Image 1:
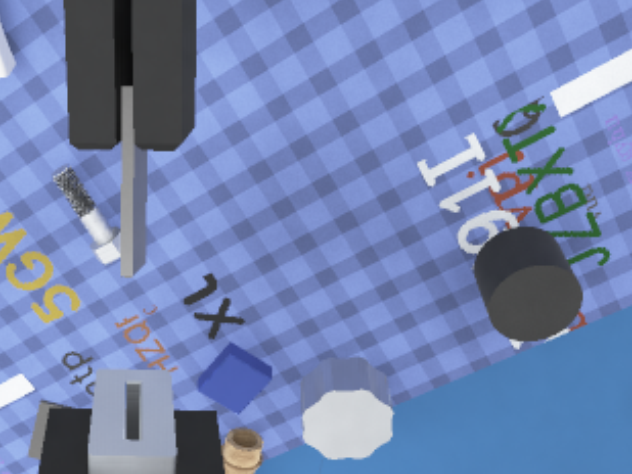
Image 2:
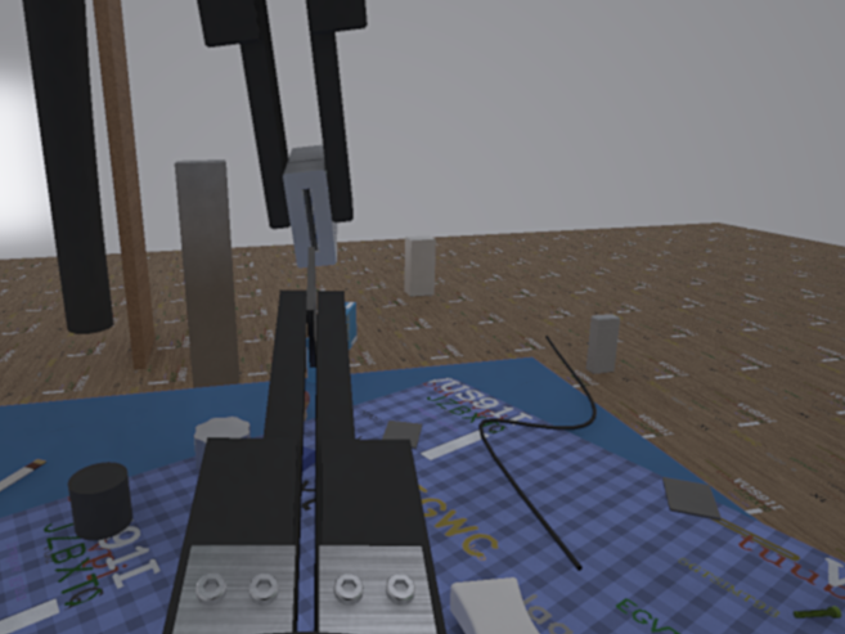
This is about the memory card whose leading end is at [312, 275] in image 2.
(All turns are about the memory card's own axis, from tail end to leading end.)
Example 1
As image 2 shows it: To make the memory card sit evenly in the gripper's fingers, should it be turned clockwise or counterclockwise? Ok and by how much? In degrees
clockwise, 3°
